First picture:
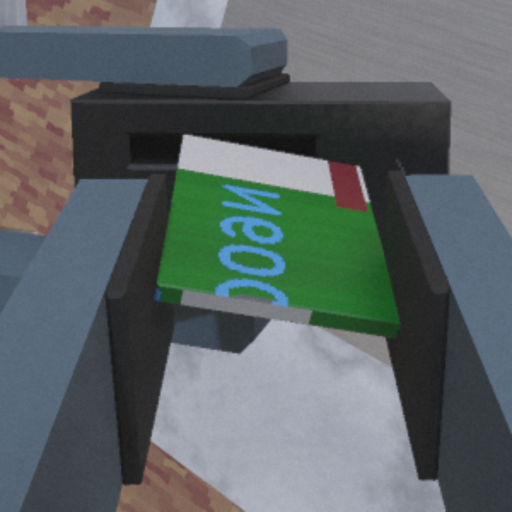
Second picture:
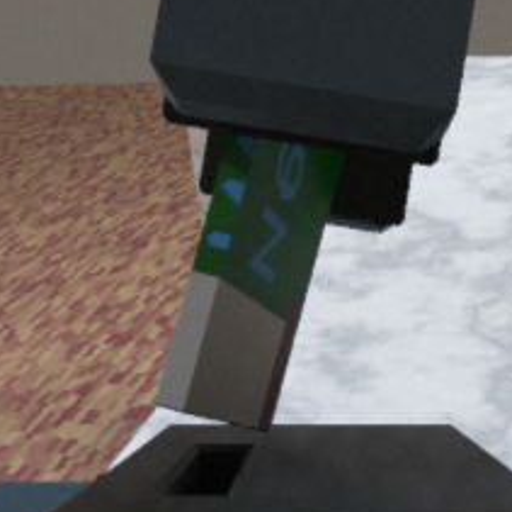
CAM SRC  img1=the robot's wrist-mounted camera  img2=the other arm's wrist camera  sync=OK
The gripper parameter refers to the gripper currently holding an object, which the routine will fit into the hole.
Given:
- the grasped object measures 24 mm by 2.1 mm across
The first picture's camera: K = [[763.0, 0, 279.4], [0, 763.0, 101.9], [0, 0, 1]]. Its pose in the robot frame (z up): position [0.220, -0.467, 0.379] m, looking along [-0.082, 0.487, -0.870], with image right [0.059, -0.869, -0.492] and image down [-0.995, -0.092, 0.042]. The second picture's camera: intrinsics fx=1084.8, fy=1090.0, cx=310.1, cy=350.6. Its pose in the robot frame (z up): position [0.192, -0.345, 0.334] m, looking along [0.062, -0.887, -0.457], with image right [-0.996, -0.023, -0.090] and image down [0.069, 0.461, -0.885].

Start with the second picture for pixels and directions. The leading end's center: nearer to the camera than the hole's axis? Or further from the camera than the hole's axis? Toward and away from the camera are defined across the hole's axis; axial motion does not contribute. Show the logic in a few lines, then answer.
The second picture: leading end at (219, 421), hole at (209, 465)
The first picture: leading end at (271, 157), hole at (221, 151)
Let g be the gap along the axis, d the offset away from the second picture's camera, and s the offset to the right in the second picture
s ≈ 0.7 mm
In the second picture it looks 3.4 mm out along the axis: 0.99 g + 0.13 d = 3.4
In the first picture it looks 5.9 mm across the axis (right is positive): 0.77 d + 0.63 s = 5.9
Solving: g = 2.5 mm, d = 7.1 mm
=> further
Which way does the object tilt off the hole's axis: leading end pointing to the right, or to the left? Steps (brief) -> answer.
Leading end at (219, 421)
20 mm back along its center line: (286, 176)
If it were straight, that would be at (218, 162)
The difference has a component of 68.0 px to the right
At about 12.76 px/mm, that's 68.0 / 12.76 = 5.3 mm
Its rear end leans asin(5.3 / 20) = 15° that way, so its leading end points to the left
=> left
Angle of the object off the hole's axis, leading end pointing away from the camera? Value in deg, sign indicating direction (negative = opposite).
-5
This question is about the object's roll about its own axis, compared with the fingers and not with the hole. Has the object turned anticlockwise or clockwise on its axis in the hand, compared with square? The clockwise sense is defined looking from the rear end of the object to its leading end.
clockwise
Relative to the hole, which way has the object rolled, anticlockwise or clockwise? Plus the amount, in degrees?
clockwise, 13°
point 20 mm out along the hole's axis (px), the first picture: (195, 189)
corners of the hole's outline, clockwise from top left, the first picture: (128, 136), (316, 138), (315, 167), (129, 165)
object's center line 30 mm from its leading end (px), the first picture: (279, 299)
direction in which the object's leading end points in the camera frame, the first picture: [-0.04, -0.40, 0.92]
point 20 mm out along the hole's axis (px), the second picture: (208, 183)
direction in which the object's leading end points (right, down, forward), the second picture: [-0.26, 0.96, -0.07]
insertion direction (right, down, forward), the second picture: [0.00, 1.00, 0.03]
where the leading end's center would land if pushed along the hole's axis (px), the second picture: (219, 452)
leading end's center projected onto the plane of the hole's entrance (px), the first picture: (272, 153)
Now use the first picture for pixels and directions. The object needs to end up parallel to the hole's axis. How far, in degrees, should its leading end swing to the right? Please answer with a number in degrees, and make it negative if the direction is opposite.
6
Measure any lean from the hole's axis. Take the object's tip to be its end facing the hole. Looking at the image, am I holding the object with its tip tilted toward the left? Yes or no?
Yes
